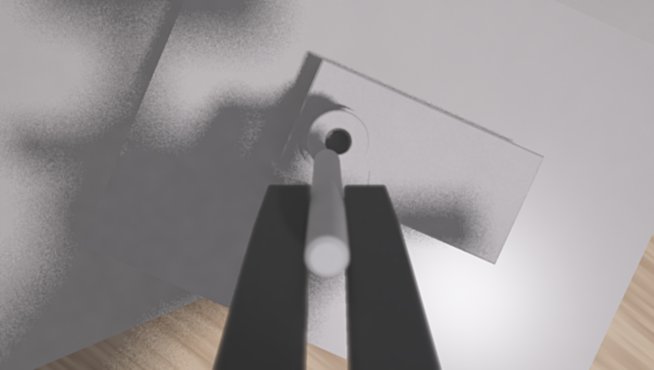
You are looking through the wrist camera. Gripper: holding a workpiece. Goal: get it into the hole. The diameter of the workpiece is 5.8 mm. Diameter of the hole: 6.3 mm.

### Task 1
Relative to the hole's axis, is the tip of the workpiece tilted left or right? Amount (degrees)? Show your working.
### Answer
Tip at [327, 161]
50 mm back along its center line: [327, 240]
If it were straight, that would be at [326, 165]
The difference has a component of 0.1 px right
At about 7.13 px/mm, that's 0.1 / 7.13 = 0.0 mm
Its rear end leans asin(0.0 / 50) = 0° that way
=> 0 deg

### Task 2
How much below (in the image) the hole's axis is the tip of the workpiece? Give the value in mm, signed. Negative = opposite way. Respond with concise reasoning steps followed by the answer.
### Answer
Tip at [327, 161], hole at [338, 141]
Gap along the axis ≈ 8.3 mm
Pushed straight in, it lands at [327, 160]
Its miss has a component of 19.7 px down in the image
Scale that way ≈ 4.27 px/mm
Offset = 19.7 / 4.27 = 4.6 mm
=> +4.6

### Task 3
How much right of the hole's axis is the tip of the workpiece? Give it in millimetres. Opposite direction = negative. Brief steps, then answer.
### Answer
Tip at [327, 161], hole at [338, 141]
Gap along the axis ≈ 8.3 mm
Pushed straight in, it lands at [327, 160]
Its miss has a component of 11.3 px left
Scale that way ≈ 4.26 px/mm
Offset = 11.3 / 4.26 = 2.7 mm
=> -2.7

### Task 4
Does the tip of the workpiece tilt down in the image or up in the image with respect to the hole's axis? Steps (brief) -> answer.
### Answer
Tip at [327, 161]
50 mm back along its center line: [327, 240]
If it were straight, that would be at [326, 165]
The difference has a component of 75.1 px down in the image
At about 7.1 px/mm, that's 75.1 / 7.1 = 10.6 mm
Its rear end leans asin(10.6 / 50) = 12° that way, so its tip points up in the image
=> up
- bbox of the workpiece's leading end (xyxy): [317, 151, 336, 171]
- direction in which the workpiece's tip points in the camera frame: [0.00, -0.26, 0.97]
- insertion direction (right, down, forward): [0.00, -0.05, 1.00]
